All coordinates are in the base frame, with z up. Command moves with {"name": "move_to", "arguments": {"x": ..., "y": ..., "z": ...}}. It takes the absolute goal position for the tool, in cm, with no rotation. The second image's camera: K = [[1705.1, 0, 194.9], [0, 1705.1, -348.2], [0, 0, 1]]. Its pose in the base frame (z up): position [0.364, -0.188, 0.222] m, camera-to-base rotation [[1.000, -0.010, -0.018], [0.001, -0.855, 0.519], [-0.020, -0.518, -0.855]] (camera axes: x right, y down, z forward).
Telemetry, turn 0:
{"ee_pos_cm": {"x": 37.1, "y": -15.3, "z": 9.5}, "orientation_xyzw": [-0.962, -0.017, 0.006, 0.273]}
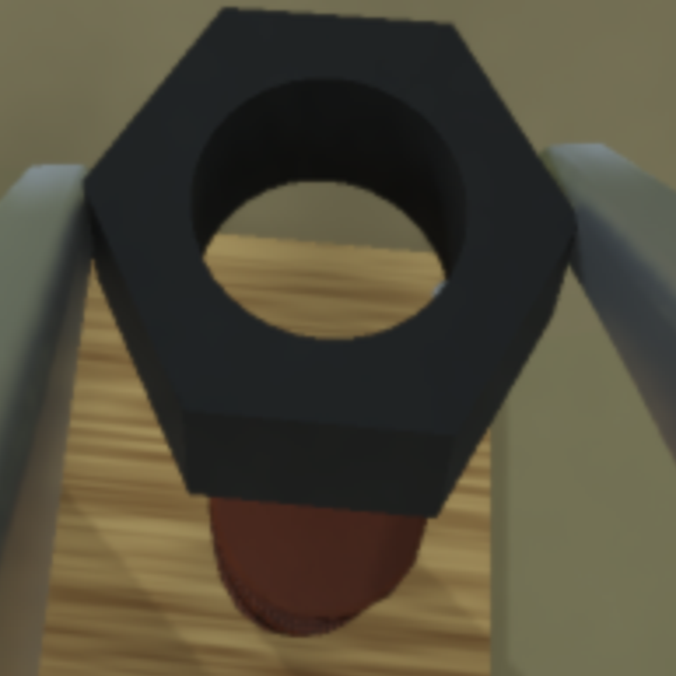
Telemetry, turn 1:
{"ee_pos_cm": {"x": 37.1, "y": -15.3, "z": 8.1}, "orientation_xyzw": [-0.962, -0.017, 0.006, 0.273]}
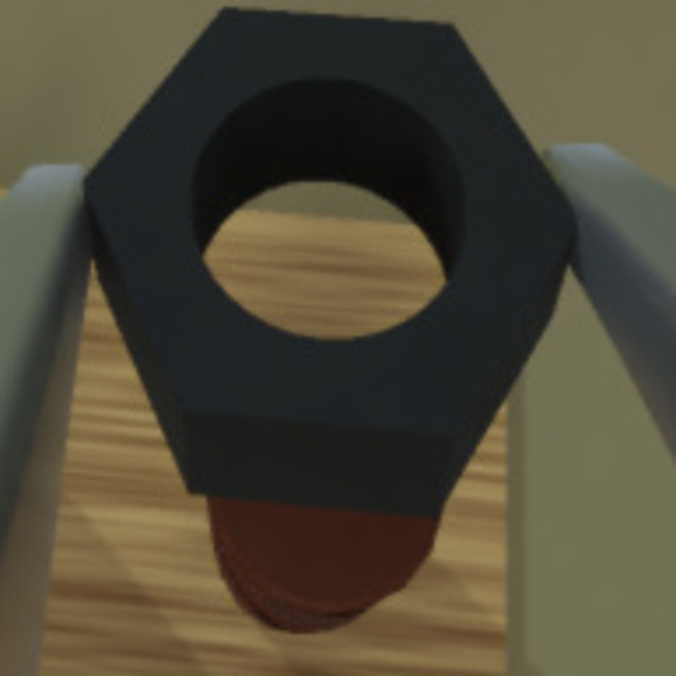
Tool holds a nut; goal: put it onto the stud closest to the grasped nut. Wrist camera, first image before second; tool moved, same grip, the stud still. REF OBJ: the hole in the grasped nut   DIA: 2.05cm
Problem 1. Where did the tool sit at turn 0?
{"x": 37.1, "y": -15.3, "z": 9.5}
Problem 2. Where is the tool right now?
{"x": 37.1, "y": -15.3, "z": 8.1}
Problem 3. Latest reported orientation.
[-0.962, -0.017, 0.006, 0.273]
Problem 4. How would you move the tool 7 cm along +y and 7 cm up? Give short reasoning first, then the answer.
Now at {"x": 37.1, "y": -15.3, "z": 8.1}
Move by {"x": 0.0, "y": 7.0, "z": 7.0}
x: 37.1 + 0.0 = 37.1
y: -15.3 + 7.0 = -8.3
z: 8.1 + 7.0 = 15.1
=> {"name": "move_to", "arguments": {"x": 37.1, "y": -8.3, "z": 15.1}}
